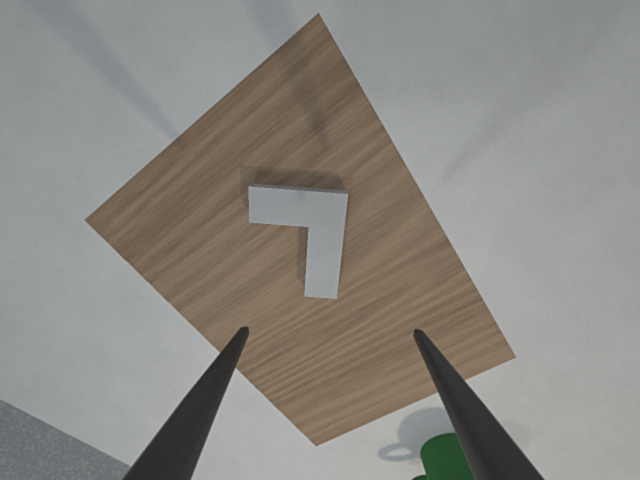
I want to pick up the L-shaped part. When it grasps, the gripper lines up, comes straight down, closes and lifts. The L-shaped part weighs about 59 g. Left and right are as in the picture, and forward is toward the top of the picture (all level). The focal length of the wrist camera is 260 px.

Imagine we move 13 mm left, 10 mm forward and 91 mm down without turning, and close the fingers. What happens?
It's held firmly, and lifts cleanly.

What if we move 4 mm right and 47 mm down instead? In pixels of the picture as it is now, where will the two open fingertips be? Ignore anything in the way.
(273, 287) and (398, 288)

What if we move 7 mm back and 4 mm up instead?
(248, 345) and (413, 348)

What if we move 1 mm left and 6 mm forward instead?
(247, 321) and (413, 324)

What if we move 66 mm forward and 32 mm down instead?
(254, 198) and (410, 199)

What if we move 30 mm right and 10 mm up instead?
(303, 344) and (481, 347)

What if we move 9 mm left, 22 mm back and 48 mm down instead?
(257, 311) and (376, 313)

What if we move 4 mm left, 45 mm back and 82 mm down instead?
(275, 310) and (374, 312)

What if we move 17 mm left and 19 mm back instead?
(223, 357) and (379, 360)
